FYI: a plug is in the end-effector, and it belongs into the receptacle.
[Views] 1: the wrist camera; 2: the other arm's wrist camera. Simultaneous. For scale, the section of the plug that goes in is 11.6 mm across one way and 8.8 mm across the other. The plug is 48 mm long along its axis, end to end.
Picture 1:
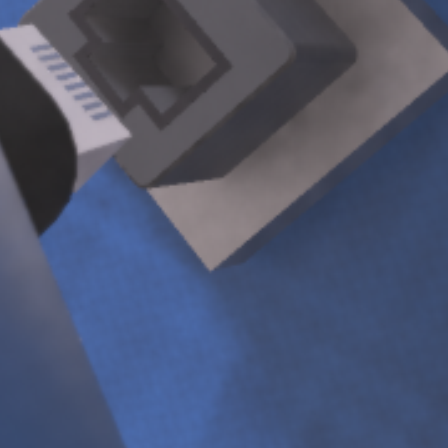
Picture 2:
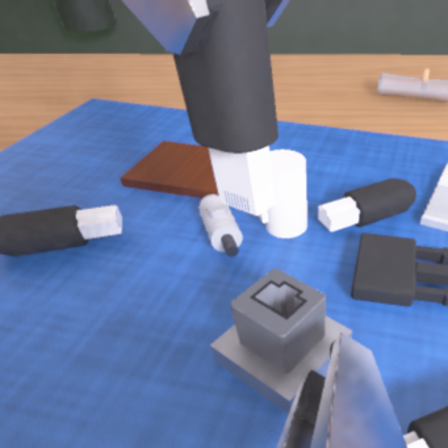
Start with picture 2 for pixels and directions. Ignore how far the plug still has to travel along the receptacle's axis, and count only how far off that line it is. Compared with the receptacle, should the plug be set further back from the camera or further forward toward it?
Further forward
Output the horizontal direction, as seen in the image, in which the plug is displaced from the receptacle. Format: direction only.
left
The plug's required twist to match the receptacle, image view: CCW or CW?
CW
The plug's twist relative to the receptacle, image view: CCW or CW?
CCW
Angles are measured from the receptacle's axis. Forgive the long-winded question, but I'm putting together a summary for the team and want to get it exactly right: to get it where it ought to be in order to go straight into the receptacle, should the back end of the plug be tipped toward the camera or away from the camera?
Toward
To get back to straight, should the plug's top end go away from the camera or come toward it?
Toward
